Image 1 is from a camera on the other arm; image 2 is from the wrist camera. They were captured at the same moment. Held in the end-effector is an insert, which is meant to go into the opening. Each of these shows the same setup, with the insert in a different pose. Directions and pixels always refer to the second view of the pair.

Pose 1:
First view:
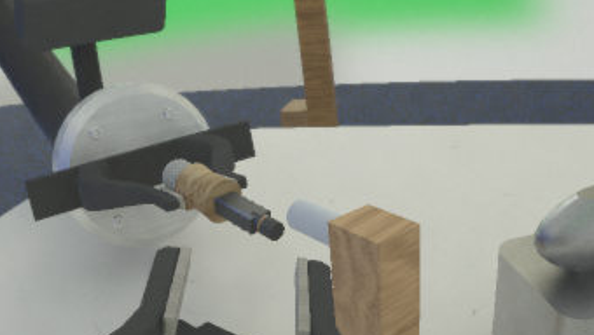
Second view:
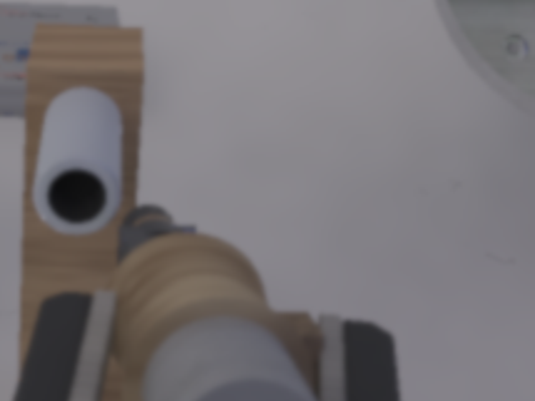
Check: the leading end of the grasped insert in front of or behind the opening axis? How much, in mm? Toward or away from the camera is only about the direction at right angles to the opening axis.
behind, 3 mm
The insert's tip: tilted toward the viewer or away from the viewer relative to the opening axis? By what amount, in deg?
away, 8°
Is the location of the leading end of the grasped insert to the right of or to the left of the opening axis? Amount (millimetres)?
right, 8 mm
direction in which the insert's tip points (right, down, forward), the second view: [-0.13, -0.22, 0.97]

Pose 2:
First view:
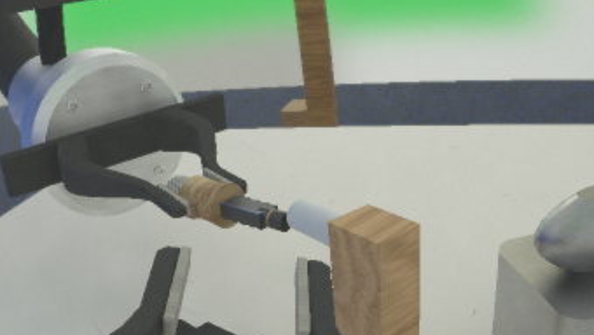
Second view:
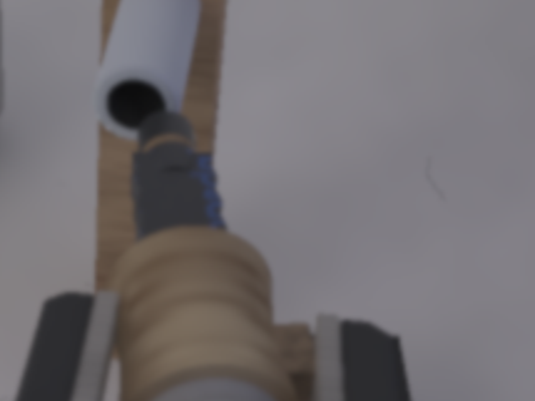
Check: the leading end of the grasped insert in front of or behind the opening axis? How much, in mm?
behind, 2 mm
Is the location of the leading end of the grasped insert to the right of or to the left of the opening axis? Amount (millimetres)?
right, 4 mm
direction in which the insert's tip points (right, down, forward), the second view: [-0.07, -0.56, 0.83]

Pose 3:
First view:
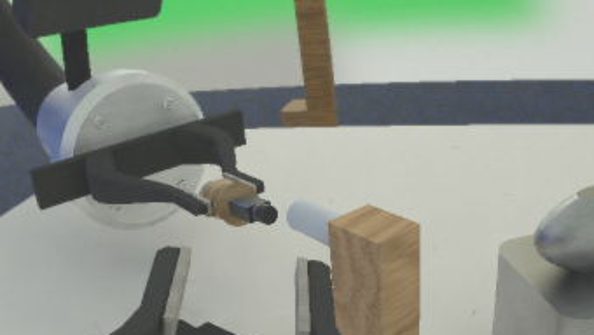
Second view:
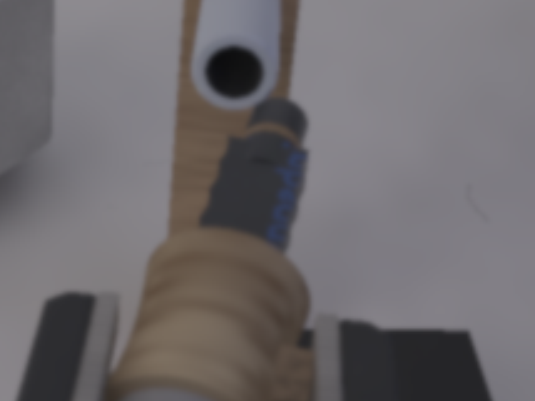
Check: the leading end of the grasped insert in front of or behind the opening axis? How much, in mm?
behind, 1 mm
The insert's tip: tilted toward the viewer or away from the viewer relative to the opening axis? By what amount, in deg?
toward, 11°
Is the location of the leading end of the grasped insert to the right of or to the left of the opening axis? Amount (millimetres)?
right, 5 mm
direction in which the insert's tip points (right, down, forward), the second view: [0.26, -0.61, 0.75]

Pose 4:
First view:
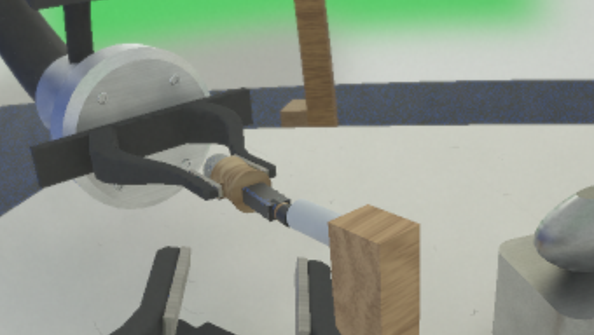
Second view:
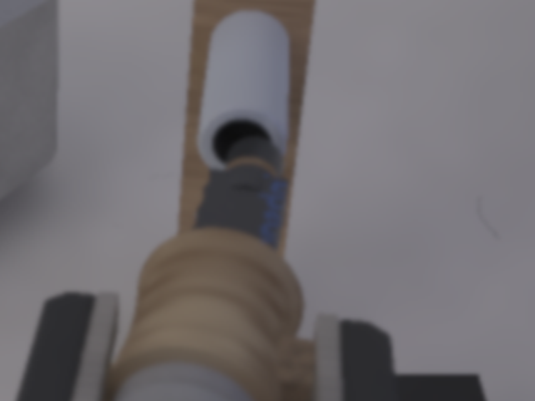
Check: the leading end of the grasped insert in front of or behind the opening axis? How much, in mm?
behind, 1 mm
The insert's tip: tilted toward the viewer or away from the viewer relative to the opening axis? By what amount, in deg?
away, 3°
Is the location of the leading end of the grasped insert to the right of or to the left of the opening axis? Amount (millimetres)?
right, 2 mm
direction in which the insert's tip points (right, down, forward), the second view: [0.20, -0.47, 0.86]

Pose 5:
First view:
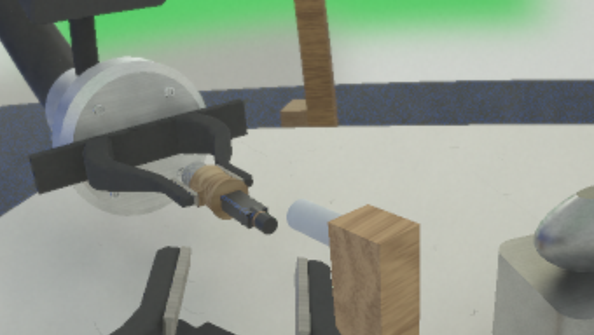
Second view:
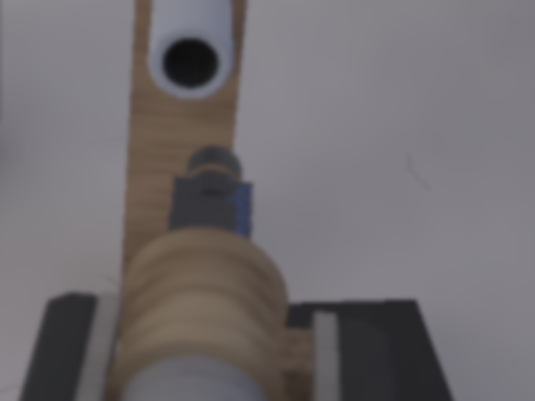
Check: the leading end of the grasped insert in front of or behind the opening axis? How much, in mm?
behind, 7 mm
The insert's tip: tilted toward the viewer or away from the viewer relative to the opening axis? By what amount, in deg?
away, 4°
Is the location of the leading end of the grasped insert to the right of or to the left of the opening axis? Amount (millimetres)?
right, 3 mm
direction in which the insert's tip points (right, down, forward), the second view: [0.09, -0.44, 0.90]

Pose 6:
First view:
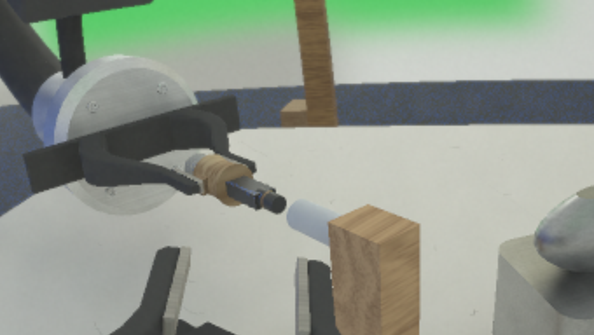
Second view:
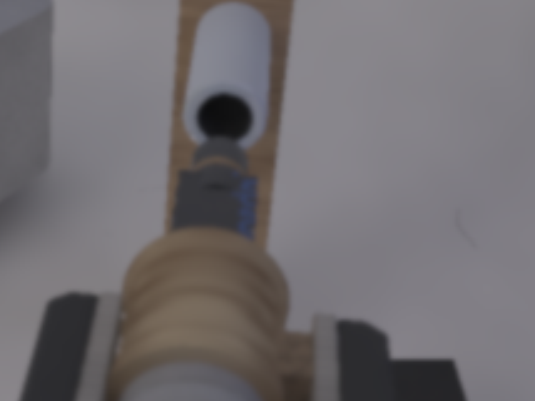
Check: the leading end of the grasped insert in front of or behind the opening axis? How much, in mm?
0 mm
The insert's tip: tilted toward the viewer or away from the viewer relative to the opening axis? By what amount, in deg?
0°
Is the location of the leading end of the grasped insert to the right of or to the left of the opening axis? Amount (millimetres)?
0 mm
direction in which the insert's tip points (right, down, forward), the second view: [0.10, -0.47, 0.88]
